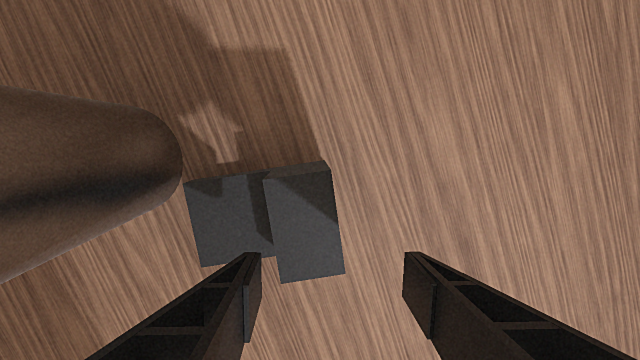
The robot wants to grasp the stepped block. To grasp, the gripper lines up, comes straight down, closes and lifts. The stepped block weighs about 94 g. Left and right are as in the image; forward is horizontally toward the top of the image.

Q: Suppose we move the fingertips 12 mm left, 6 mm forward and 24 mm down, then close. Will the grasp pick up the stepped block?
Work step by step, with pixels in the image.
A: Open fingertips: [242, 236] and [359, 236]
Their height above the table: 51 mm
Way in: clear.
Between the pads: nothing. They close 3 mm short of it.
Answer: No
